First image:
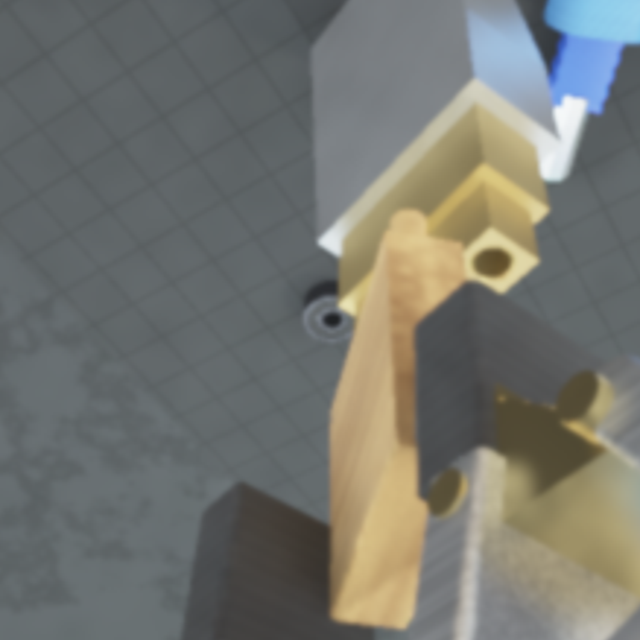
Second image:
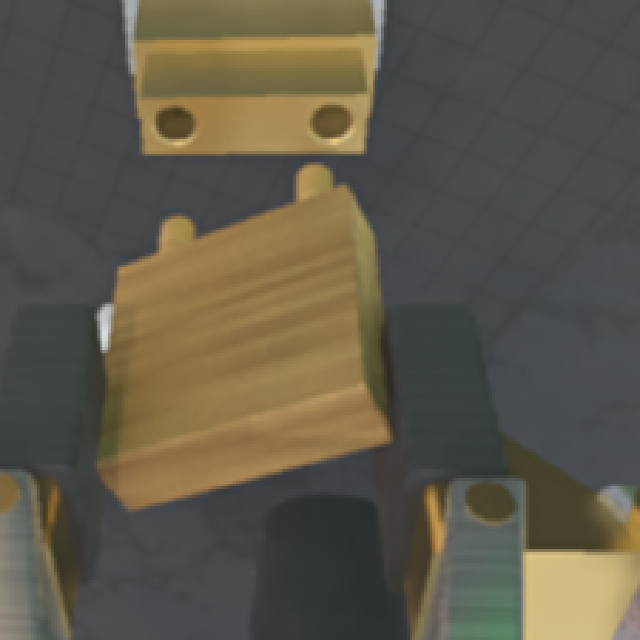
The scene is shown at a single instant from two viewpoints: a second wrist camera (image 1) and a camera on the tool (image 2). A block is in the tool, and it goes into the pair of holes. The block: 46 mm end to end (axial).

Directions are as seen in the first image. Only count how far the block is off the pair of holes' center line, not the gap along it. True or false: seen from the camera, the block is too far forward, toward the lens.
True
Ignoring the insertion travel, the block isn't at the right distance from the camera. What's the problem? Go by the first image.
It's too close to the camera.
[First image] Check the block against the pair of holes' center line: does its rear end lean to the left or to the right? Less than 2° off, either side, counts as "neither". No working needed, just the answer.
neither
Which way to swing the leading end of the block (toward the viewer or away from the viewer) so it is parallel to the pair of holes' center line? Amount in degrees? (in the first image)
Away, 0.3°
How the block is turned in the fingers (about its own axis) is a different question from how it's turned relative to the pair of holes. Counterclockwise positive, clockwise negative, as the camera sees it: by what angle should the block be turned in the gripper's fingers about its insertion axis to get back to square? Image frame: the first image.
-25.7°
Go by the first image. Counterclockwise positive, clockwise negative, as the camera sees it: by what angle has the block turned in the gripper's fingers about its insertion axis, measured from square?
25.7°
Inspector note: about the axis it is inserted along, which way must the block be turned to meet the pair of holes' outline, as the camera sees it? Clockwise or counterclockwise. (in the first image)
clockwise
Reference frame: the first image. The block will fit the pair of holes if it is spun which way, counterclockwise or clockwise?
clockwise
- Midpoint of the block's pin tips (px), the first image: (388, 281)
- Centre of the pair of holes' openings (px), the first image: (442, 309)
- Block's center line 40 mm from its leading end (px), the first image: (399, 502)
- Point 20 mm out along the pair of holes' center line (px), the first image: (448, 405)
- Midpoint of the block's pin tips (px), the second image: (244, 202)
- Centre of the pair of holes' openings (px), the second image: (252, 125)
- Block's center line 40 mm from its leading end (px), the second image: (238, 412)
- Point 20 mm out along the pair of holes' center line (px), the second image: (252, 216)
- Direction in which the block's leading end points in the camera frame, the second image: [0.09, -0.67, 0.73]
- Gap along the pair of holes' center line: 3.2 mm
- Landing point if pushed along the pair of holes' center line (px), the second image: (244, 189)
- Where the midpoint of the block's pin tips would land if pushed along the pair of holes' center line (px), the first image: (388, 267)
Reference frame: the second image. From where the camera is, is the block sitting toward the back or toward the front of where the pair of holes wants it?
back
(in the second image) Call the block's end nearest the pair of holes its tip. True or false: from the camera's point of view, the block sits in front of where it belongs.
False
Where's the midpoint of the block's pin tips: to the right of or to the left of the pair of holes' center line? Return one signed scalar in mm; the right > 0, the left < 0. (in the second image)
-1.1
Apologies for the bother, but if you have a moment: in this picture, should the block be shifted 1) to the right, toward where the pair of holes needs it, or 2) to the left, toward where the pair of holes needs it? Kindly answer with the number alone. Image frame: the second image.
1
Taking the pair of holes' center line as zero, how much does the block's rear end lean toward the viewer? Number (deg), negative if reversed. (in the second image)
+1.2
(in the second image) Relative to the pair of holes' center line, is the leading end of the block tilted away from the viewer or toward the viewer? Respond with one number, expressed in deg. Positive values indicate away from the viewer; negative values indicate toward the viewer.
+1.2
